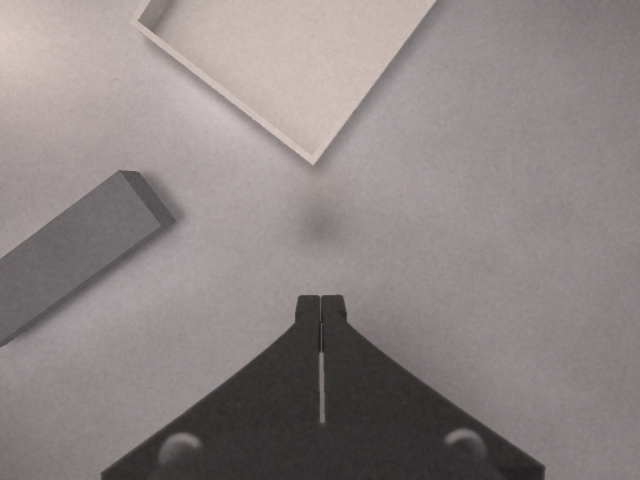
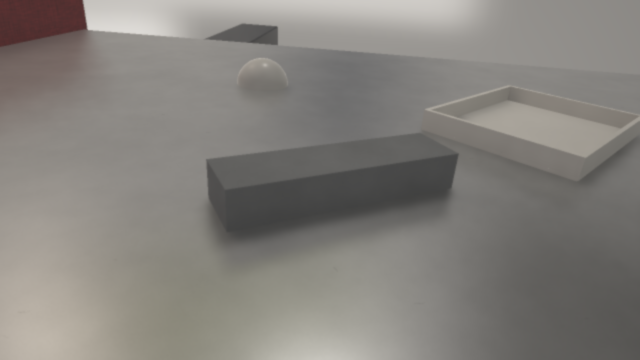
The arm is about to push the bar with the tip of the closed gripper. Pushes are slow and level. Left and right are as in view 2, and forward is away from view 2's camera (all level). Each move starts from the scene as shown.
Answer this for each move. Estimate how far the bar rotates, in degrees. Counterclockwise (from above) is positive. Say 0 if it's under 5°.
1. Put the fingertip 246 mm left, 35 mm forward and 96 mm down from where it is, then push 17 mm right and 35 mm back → 18
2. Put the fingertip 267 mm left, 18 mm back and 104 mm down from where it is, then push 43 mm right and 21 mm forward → 0
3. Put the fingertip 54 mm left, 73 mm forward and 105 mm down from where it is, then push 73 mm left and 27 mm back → 0
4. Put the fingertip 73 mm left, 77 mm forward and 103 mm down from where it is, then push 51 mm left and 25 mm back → 0
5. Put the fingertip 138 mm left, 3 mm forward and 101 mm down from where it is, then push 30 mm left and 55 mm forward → 38
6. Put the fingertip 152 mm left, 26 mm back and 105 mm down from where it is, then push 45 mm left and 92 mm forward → -42
